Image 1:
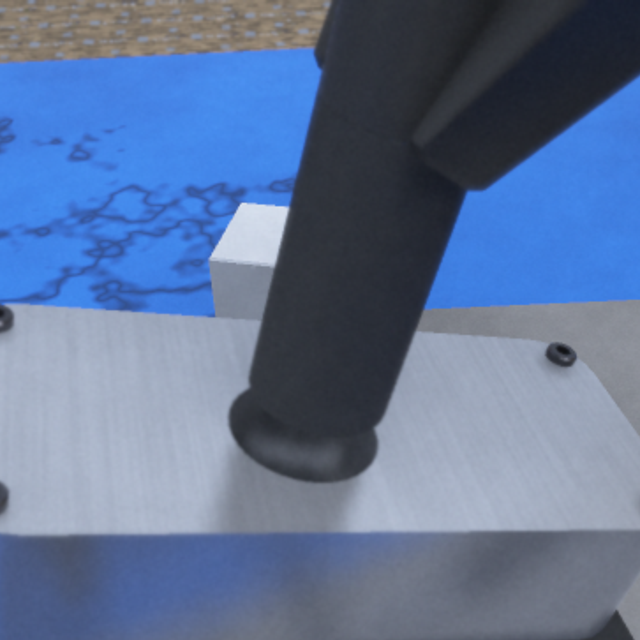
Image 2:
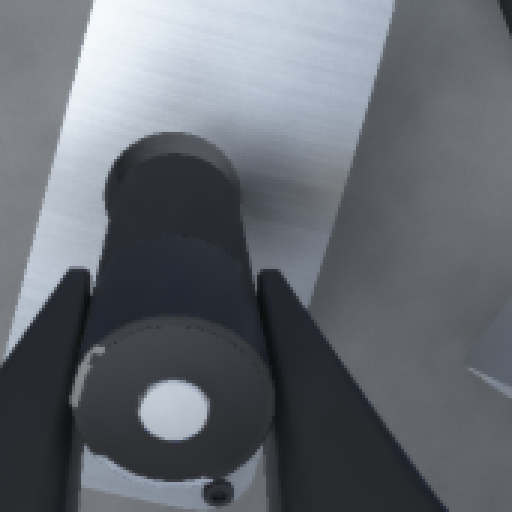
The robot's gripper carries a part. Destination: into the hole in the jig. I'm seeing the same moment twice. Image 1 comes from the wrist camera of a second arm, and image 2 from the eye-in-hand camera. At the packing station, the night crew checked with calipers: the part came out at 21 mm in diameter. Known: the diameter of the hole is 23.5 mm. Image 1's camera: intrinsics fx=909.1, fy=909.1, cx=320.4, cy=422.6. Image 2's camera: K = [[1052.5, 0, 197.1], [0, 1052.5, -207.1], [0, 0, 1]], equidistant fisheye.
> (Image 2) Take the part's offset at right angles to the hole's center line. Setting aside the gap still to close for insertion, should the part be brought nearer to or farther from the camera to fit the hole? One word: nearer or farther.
nearer
